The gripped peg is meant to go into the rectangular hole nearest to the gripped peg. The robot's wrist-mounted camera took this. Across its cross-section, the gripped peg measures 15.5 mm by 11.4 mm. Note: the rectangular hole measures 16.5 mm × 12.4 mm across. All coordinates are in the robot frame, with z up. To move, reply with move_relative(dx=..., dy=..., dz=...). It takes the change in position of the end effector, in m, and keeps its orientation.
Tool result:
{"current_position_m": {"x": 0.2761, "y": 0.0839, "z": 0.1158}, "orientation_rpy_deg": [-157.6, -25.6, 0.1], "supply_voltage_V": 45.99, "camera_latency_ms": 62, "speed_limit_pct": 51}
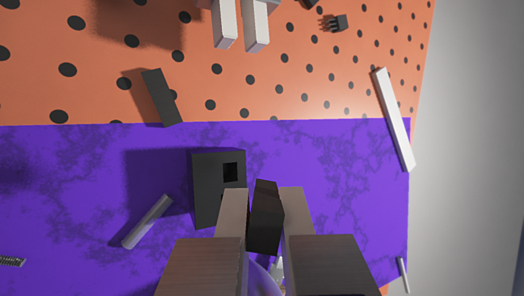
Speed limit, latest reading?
51%
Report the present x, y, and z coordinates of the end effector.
{"x": 0.2761, "y": 0.0839, "z": 0.1158}
